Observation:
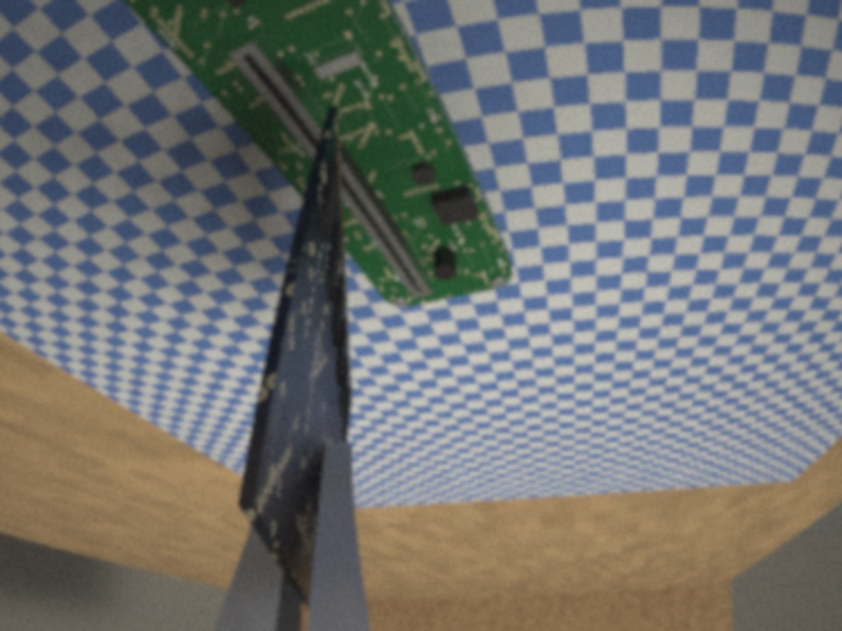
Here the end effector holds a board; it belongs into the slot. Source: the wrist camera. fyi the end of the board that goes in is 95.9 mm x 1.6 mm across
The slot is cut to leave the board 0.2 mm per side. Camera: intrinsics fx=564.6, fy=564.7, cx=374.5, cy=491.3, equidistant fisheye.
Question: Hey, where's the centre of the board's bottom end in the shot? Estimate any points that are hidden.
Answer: [343, 287]
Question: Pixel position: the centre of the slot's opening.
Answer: [351, 194]
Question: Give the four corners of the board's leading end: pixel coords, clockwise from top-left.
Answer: [329, 117], [338, 117], [352, 390], [347, 389]
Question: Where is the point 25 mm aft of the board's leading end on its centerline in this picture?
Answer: [330, 379]
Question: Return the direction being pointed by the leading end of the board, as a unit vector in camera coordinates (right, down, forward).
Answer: [0.08, -0.93, 0.36]
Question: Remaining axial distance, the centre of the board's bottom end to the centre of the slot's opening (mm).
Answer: 31.3 mm
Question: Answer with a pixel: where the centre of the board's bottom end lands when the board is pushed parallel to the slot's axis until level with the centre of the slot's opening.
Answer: [351, 194]
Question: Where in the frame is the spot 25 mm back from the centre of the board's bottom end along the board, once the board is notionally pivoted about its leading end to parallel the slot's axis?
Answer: [336, 384]
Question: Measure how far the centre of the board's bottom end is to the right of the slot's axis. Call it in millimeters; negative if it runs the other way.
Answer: 0.1
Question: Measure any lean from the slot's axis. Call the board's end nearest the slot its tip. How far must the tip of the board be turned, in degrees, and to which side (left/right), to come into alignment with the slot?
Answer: 3 degrees, left
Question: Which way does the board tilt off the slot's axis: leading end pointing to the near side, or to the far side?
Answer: far side
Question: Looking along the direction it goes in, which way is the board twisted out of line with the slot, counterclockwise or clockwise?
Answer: It's twisted 25° clockwise out of line.
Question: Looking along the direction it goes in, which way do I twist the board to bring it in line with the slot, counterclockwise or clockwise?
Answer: Twist it 25° counterclockwise.
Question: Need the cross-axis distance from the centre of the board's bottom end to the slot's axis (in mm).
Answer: 0.1
